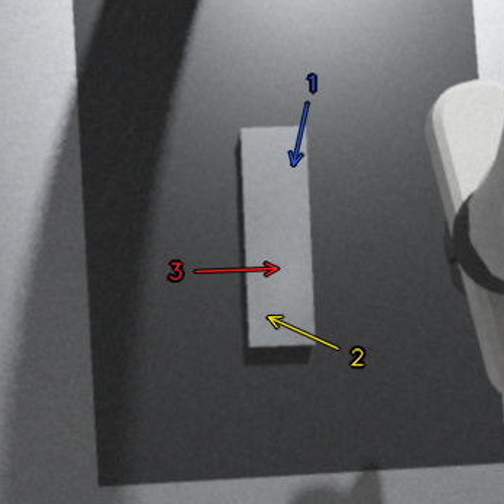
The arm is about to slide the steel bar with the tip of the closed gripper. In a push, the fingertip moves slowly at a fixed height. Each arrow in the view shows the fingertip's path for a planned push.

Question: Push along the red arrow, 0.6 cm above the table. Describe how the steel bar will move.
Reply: It slides, and turns counterclockwise by about 20° (seen from above).
